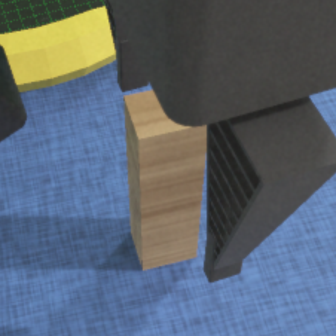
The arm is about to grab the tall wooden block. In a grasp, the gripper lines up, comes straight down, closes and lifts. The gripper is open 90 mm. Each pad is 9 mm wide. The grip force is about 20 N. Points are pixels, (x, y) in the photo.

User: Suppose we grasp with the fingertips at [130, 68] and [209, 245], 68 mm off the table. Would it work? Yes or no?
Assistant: Yes
